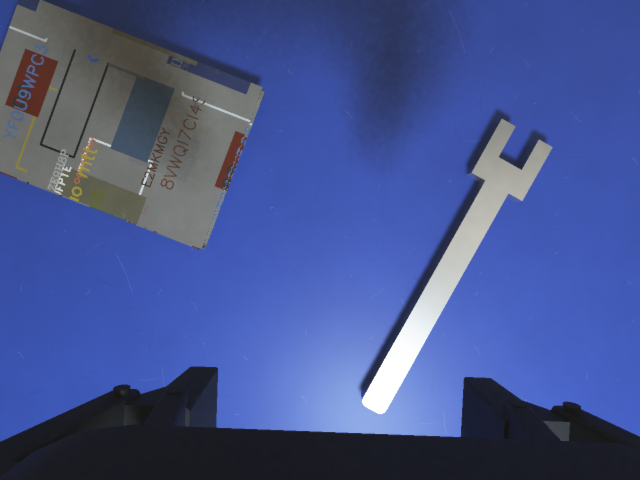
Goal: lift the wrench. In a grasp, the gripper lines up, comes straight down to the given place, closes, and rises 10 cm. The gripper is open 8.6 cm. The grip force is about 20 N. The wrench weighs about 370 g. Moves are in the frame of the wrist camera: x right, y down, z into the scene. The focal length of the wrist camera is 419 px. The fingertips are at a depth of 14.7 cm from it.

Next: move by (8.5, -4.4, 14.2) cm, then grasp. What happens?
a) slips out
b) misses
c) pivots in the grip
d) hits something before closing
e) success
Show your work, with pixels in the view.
Open fingertips: (390, 257) and (515, 262)
Their height above the table: 0.7 cm
Way in: clear.
The fingers overlap it by 0.4 cm from their tips.
Width at the pads: 3.0 cm
Once gripped, the pads press on it head-on.
Weight: about 370 g
Center of mass: (453, 259), 0.0 cm horizontally from the middle of where it's gripped
The pads can hold that.
Answer: e

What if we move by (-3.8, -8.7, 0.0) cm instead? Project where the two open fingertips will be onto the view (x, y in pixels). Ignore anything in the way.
(109, 149) and (355, 159)
